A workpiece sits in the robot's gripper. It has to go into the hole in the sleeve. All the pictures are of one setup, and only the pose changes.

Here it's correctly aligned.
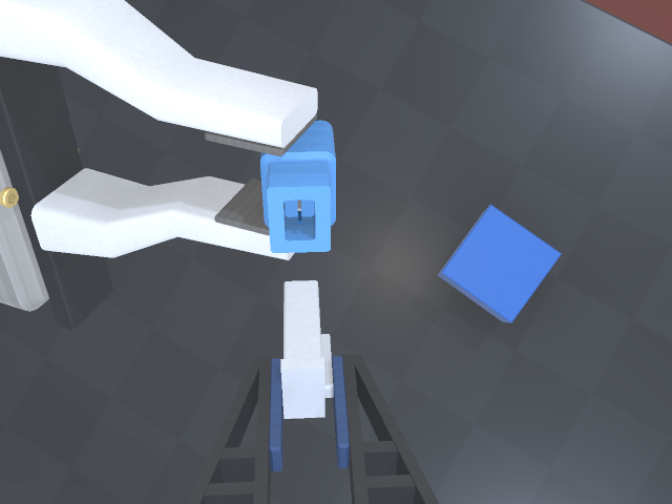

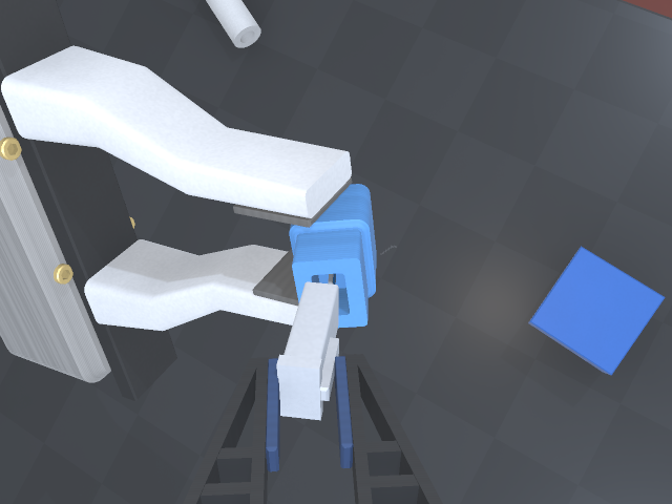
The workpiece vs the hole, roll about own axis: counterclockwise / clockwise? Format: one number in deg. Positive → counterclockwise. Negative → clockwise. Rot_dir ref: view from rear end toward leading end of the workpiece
-7
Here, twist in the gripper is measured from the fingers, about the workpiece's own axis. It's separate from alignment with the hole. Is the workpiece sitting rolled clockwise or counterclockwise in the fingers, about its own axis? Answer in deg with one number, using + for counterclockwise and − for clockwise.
1
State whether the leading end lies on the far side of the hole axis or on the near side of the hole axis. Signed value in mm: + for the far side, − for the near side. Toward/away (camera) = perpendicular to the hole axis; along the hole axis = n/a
-4.1
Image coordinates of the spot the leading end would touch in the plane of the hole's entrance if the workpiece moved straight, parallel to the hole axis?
(325, 276)

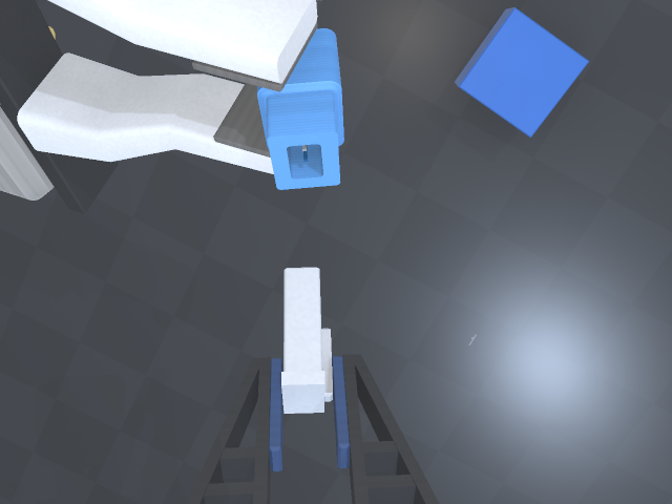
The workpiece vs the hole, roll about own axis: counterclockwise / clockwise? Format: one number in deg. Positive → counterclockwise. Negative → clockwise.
-4
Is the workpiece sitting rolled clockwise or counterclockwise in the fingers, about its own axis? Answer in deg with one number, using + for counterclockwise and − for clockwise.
0
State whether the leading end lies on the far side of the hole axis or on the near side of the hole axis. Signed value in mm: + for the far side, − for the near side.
0.7
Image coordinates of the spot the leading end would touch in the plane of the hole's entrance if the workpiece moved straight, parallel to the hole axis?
(295, 165)

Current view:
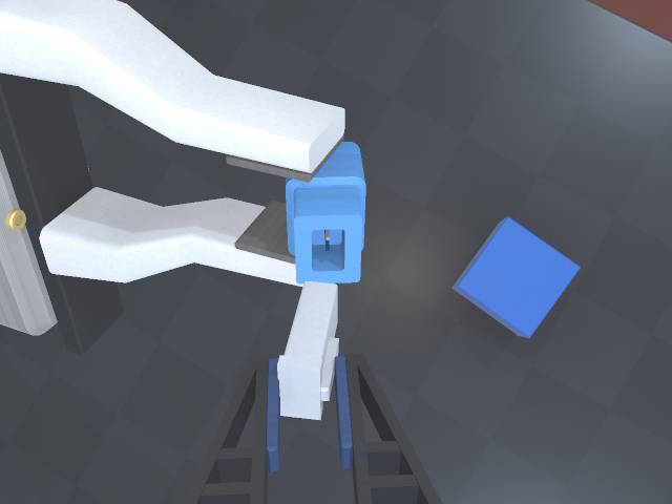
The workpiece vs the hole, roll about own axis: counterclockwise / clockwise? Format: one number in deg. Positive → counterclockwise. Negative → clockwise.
0
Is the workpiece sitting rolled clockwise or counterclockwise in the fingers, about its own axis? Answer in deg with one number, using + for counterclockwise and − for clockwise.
0
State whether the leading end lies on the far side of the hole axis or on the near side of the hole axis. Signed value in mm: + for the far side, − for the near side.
0.8
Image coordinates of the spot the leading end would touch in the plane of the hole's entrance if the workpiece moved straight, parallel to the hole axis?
(318, 254)

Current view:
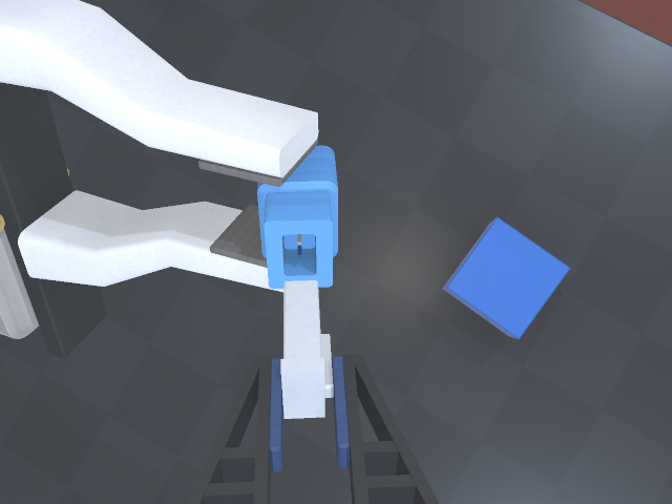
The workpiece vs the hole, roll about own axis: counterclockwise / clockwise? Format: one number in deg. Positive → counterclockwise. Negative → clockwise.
0
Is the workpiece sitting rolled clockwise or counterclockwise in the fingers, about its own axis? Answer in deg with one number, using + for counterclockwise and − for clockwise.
0
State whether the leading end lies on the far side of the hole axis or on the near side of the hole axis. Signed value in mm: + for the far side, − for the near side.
0.0
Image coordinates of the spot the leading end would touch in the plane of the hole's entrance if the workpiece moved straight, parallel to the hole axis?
(300, 255)

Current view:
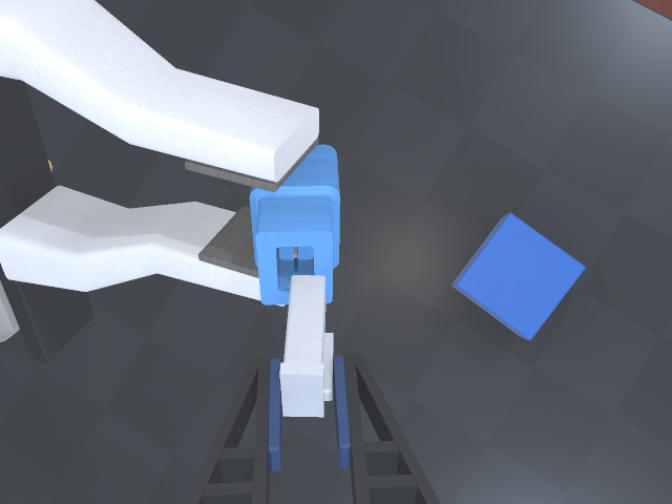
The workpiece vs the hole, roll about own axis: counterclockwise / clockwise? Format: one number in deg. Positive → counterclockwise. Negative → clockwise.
0
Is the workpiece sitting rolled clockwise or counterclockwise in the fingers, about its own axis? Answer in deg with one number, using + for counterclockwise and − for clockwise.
0
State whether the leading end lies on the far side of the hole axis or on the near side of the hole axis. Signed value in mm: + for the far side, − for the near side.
4.5
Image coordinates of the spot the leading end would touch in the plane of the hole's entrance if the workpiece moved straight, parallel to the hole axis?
(308, 290)

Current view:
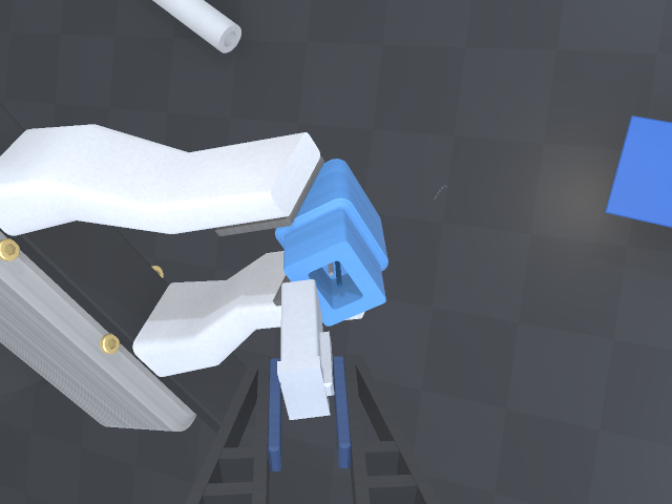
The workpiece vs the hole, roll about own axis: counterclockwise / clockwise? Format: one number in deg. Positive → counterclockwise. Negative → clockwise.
-21
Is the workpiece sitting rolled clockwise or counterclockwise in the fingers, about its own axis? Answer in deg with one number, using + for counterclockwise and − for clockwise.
7
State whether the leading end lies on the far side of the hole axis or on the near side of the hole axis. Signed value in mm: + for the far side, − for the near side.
1.2
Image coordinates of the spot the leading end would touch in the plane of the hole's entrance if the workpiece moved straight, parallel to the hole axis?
(302, 292)

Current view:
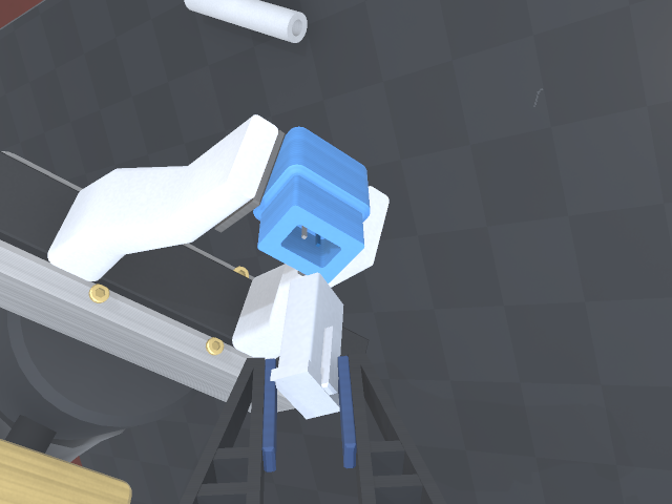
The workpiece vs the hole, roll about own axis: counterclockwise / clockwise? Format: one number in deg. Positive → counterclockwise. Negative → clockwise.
-26
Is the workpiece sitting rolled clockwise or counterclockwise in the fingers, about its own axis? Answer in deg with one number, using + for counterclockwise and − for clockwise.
28
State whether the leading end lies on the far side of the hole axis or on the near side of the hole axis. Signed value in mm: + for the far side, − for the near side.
0.7
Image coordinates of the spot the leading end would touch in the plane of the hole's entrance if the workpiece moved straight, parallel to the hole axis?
(317, 250)
